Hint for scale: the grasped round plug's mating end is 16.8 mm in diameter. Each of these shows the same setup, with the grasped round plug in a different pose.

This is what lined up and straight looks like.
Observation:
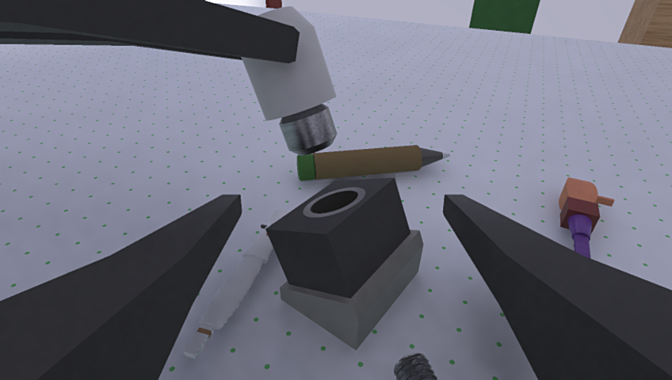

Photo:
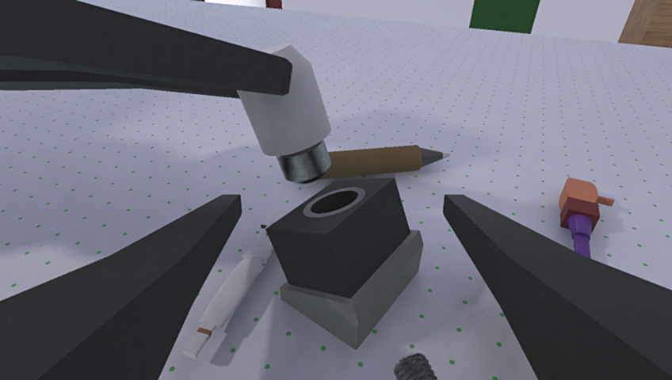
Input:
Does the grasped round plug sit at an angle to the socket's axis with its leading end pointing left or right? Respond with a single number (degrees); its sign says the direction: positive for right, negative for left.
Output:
0

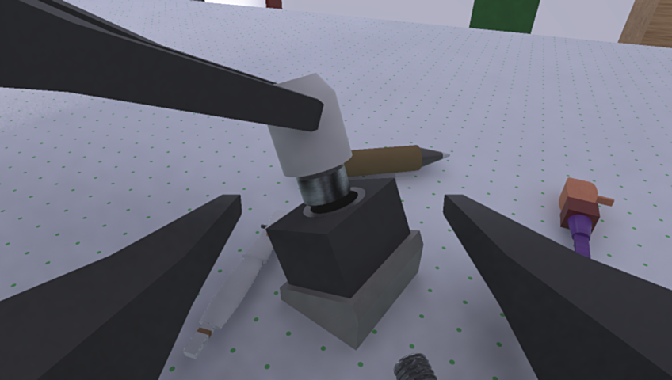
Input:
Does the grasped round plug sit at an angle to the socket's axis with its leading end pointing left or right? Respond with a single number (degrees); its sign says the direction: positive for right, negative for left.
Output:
-3

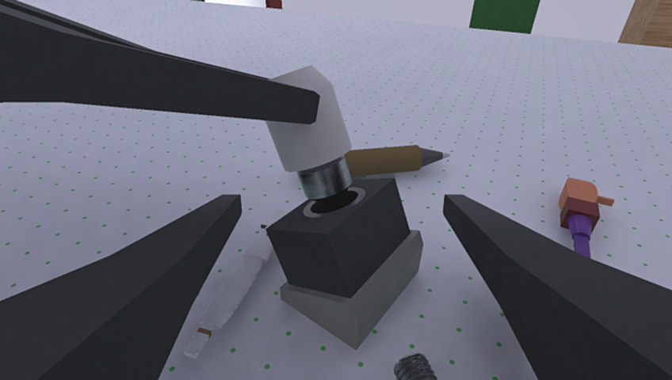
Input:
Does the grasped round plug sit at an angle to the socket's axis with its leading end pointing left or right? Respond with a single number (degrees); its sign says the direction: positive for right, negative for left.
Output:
0

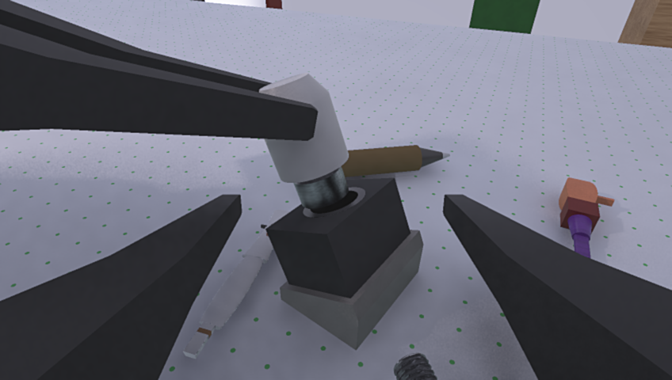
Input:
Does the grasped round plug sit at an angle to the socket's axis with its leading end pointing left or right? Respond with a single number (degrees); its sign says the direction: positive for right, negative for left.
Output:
0

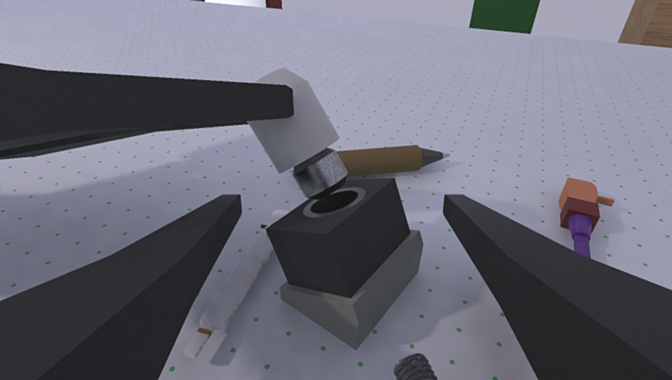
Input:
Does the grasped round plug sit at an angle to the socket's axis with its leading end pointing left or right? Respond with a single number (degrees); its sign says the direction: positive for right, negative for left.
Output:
11

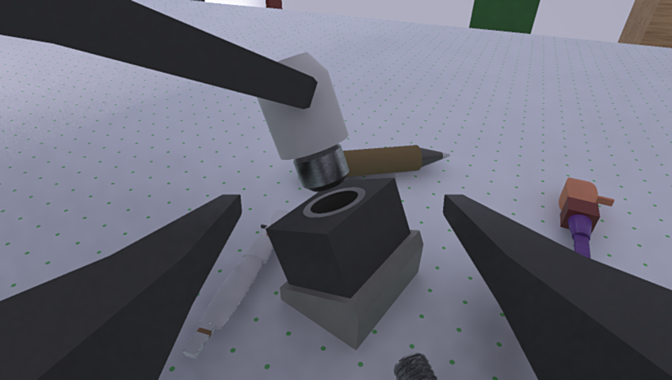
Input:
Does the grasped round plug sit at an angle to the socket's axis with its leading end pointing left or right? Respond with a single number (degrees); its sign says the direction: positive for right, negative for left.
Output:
0
